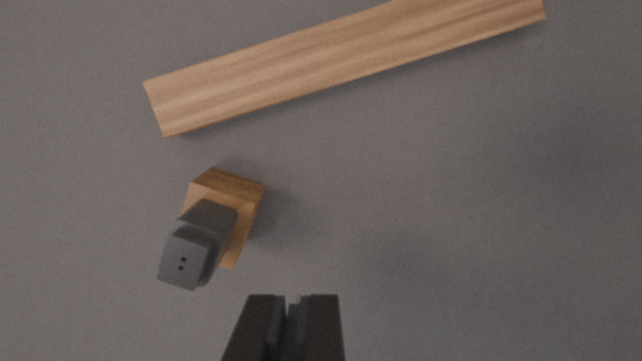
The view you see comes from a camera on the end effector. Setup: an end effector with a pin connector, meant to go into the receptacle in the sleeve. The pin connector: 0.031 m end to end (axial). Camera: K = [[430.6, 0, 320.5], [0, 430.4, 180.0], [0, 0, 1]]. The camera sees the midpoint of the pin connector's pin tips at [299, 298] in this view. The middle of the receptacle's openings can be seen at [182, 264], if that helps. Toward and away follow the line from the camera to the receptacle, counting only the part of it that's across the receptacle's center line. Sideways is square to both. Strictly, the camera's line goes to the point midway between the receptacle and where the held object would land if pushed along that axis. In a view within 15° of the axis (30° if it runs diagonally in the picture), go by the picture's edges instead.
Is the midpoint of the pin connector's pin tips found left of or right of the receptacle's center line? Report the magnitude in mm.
right, 31.2 mm
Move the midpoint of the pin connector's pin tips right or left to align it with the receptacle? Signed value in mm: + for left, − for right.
31.2
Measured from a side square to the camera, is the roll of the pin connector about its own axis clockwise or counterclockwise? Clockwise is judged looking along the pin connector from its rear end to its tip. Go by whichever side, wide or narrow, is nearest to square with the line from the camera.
counterclockwise
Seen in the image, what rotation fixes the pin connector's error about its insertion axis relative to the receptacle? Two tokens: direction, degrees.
clockwise 22
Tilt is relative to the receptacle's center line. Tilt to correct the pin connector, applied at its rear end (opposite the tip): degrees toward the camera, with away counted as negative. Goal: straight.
9°
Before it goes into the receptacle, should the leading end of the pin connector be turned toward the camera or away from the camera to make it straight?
away
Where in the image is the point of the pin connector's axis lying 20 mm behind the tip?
[291, 354]
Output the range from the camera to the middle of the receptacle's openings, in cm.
11.8 cm
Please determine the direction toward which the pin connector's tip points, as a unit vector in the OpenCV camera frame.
[0.04, -0.35, 0.93]
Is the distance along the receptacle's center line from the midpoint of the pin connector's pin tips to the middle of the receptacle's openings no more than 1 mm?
yes
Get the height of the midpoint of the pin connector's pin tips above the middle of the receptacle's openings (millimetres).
0.4 mm
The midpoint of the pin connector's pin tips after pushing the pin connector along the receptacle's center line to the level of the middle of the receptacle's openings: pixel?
[299, 297]
